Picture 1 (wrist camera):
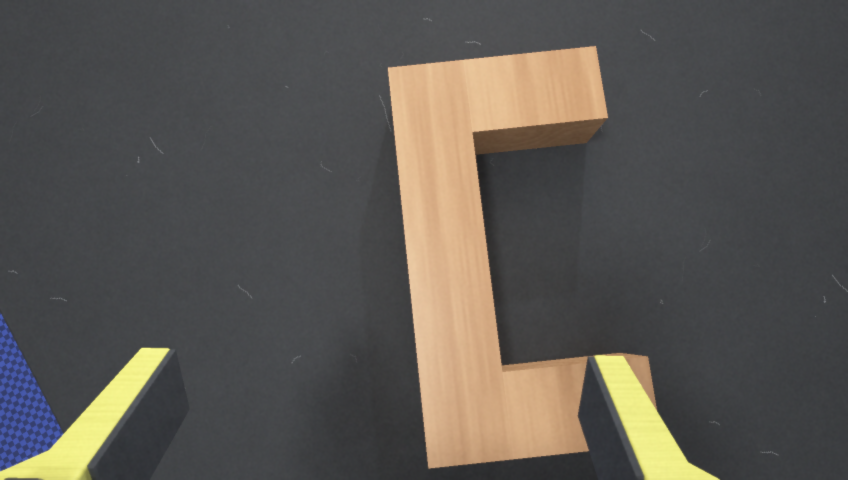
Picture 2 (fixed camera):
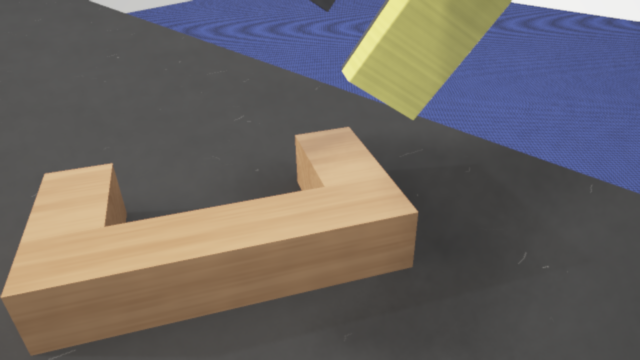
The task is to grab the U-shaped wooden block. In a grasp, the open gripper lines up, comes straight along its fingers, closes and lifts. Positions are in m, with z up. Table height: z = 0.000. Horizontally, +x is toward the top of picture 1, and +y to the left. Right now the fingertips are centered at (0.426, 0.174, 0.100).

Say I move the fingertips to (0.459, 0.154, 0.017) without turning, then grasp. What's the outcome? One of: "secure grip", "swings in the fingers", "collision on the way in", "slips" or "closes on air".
secure grip
